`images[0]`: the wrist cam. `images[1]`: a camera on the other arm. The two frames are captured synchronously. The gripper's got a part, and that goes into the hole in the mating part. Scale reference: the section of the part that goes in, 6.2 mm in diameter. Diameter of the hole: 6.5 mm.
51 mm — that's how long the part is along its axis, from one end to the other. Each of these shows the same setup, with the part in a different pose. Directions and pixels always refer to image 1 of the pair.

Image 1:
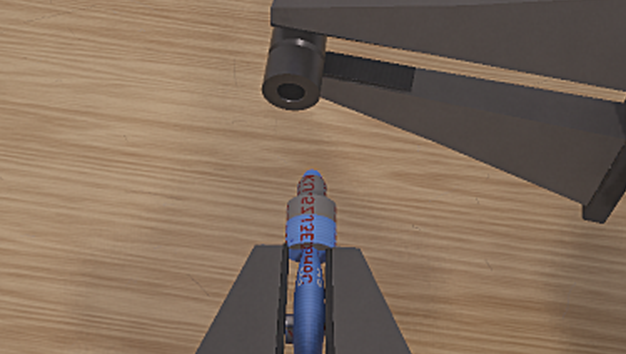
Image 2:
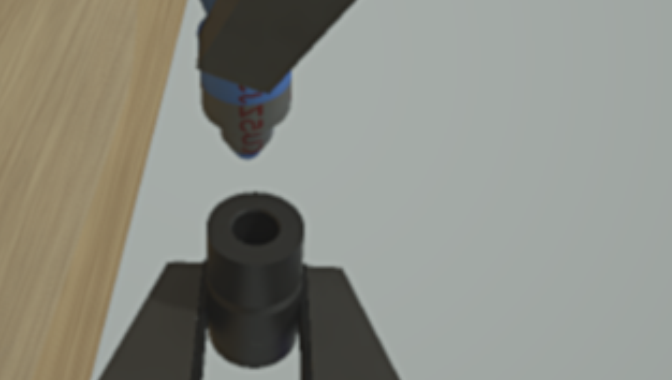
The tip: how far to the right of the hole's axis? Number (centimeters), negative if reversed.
0.71
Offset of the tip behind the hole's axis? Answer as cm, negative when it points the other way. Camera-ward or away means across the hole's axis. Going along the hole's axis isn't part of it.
0.06
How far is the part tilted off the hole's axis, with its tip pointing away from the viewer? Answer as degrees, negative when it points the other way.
-1
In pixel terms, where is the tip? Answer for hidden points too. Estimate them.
(312,173)

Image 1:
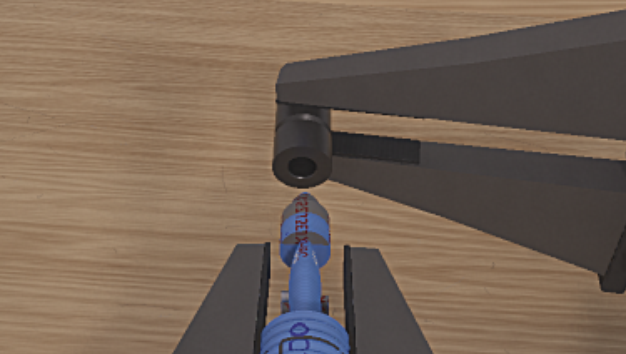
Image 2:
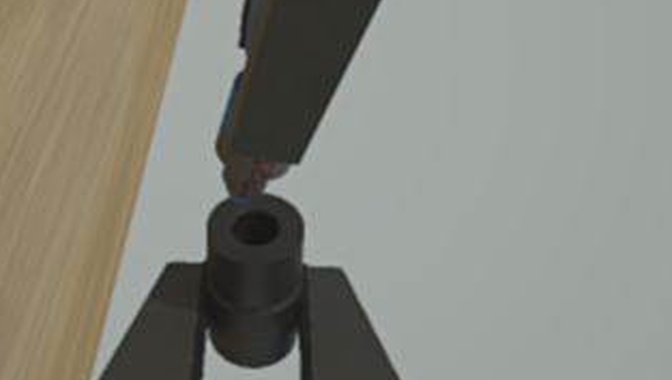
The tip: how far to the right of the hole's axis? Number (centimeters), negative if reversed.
0.09
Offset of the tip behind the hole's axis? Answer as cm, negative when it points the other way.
0.23
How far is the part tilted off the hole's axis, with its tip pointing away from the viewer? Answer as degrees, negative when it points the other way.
13
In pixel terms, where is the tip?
(305,197)

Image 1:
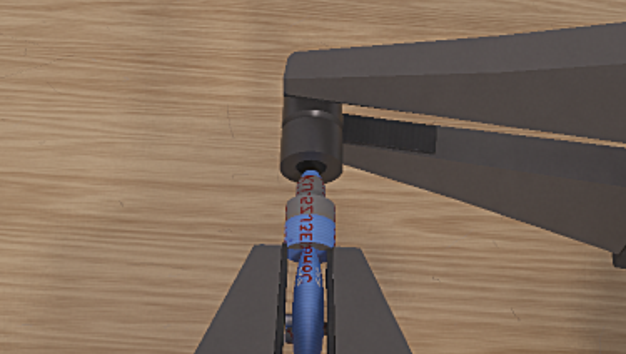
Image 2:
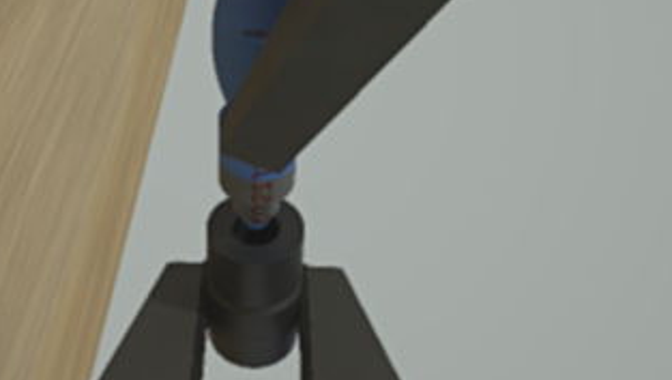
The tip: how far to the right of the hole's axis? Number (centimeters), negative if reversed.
0.00
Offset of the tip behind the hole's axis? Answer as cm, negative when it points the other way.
0.00
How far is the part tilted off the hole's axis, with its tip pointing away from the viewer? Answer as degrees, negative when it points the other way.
0
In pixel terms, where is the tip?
(311,173)

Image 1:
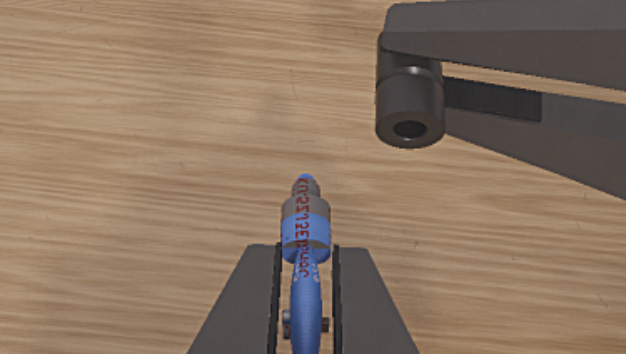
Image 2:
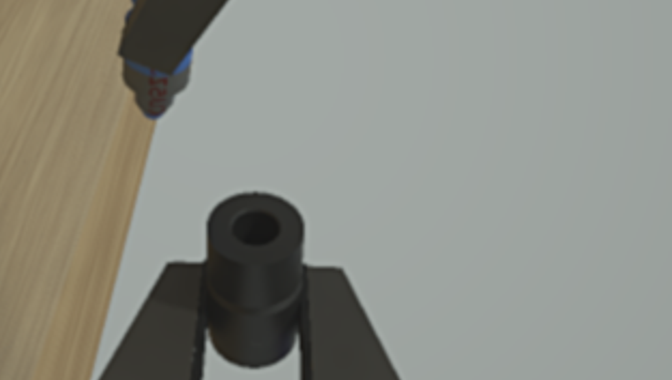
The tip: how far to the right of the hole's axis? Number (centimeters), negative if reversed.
-2.09
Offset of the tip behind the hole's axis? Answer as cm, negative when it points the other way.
1.57
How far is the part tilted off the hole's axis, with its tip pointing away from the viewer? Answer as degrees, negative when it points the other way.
7
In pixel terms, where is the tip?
(305,177)

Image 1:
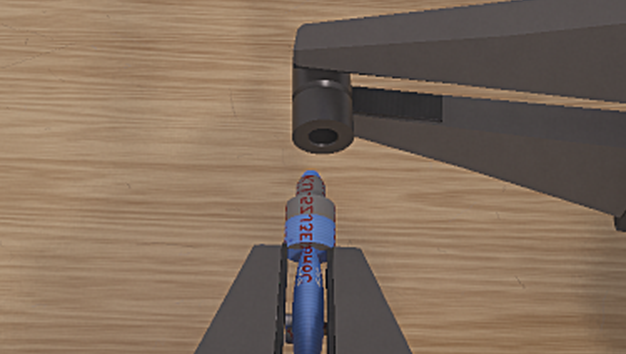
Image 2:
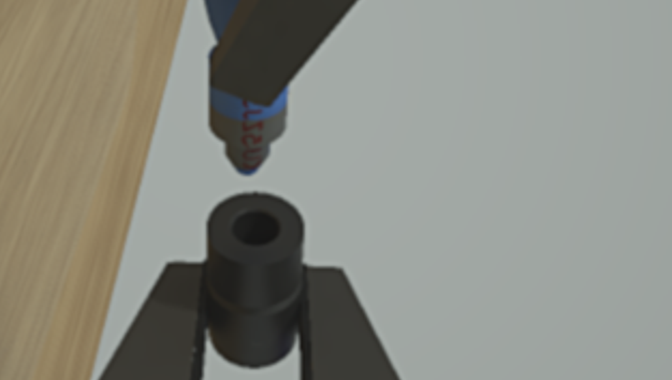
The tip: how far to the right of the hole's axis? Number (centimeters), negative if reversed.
-0.27
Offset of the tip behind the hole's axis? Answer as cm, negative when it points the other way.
0.13
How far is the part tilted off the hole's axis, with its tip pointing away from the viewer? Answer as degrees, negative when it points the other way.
0
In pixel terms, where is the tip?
(311,173)
